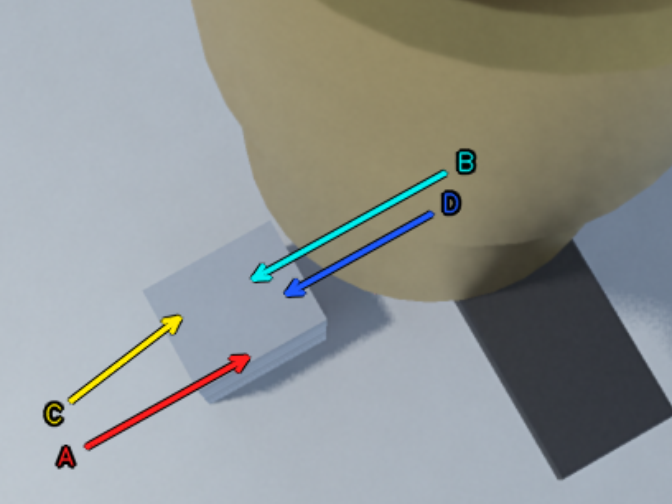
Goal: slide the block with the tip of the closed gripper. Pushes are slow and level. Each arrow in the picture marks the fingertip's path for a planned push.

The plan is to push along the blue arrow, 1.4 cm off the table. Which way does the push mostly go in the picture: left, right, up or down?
left

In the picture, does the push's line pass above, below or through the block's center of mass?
Through it

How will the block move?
It slides along with almost no turn.
